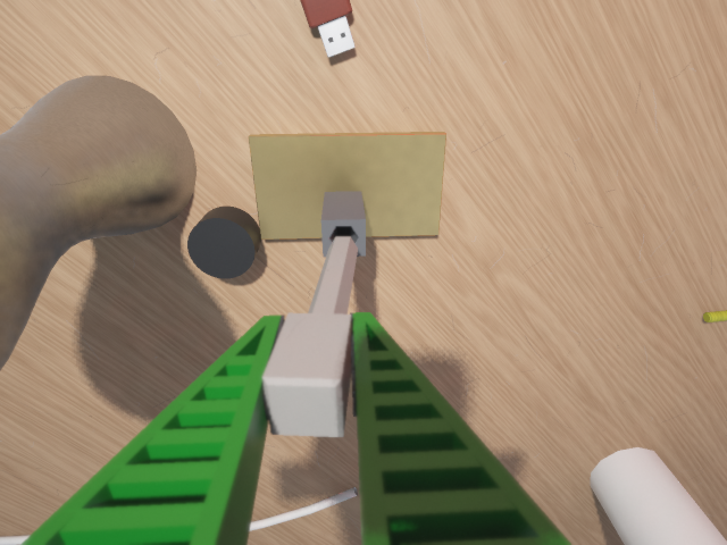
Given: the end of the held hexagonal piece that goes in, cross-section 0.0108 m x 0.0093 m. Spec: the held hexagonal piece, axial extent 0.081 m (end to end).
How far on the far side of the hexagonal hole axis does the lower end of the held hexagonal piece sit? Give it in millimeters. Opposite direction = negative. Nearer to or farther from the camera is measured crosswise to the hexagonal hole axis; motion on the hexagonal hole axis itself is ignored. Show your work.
Tip at (343, 248), hexagonal hole at (344, 238)
Gap along the axis ≈ 12.6 mm
Pushed straight in, it lands at (343, 235)
Its miss has a component of 2.8 px nearer to the camera
Scale that way ≈ 2.37 px/mm
Offset = 2.8 / 2.37 = 1.2 mm
Final answer: -1.2
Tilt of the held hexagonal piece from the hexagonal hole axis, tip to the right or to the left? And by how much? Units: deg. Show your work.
Tip at (343, 248)
50 mm back along its center line: (324, 324)
If it were straight, that would be at (344, 324)
The difference has a component of 19.4 px to the left
At about 3.85 px/mm, that's 19.4 / 3.85 = 5.0 mm
Its rear end leans asin(5.0 / 50) = 6° that way, so its tip points to the right
Final answer: right, 6 degrees
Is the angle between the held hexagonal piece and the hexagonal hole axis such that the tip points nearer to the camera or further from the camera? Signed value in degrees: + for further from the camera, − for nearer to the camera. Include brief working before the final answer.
Tip at (343, 248)
50 mm back along its center line: (324, 324)
If it were straight, that would be at (344, 324)
The difference has a component of 0.4 px further from the camera
At about 3.23 px/mm, that's 0.4 / 3.23 = 0.1 mm
Its rear end leans asin(0.1 / 50) = 0° that way
Final answer: 0
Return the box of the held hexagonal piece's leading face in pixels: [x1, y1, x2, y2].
[329, 236, 357, 260]
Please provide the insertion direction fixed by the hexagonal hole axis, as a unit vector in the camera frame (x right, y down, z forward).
[-0.05, -0.45, 0.89]
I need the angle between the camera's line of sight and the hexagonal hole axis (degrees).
22 degrees
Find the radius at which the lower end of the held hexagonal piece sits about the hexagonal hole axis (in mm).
1.2 mm
